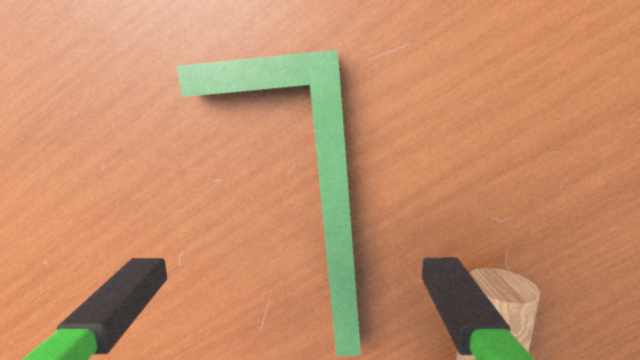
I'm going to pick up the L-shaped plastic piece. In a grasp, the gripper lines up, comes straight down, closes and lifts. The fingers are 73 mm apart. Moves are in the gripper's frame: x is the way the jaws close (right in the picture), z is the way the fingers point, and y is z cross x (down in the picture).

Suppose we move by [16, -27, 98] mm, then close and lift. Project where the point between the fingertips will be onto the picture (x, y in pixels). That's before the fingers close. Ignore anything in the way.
[336, 130]

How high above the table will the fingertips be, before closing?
3 mm

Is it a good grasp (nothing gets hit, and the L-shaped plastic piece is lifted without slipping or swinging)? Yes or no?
Yes
